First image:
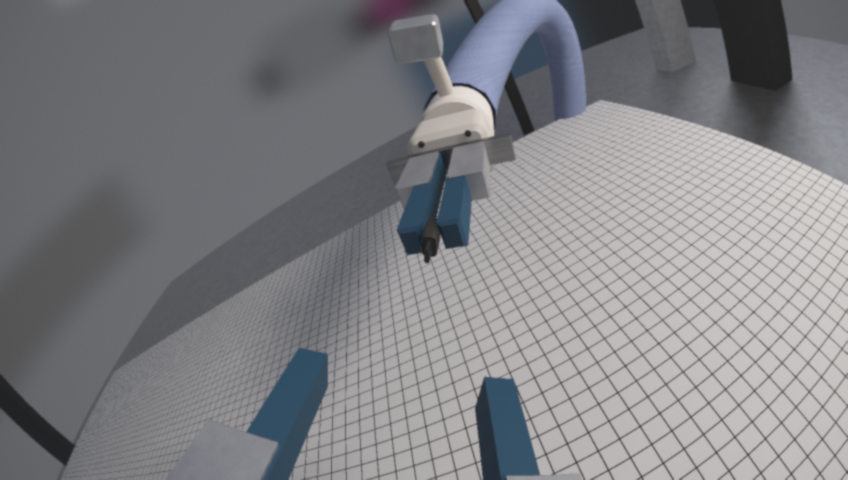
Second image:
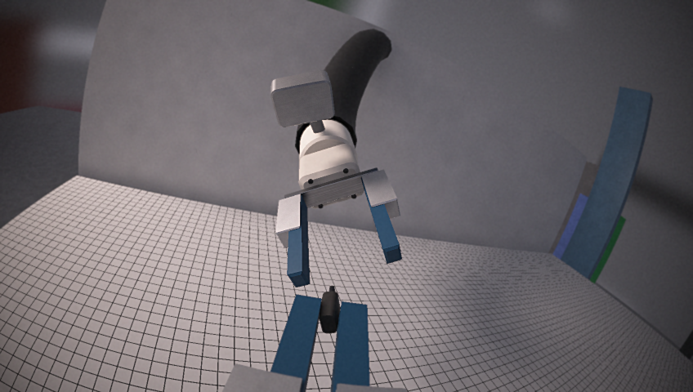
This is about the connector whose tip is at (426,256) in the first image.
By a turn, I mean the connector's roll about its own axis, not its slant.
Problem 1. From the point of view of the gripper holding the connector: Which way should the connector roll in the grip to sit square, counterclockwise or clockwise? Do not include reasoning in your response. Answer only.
Clockwise
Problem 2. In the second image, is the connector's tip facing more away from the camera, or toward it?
Away
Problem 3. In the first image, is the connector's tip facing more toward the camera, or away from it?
Toward
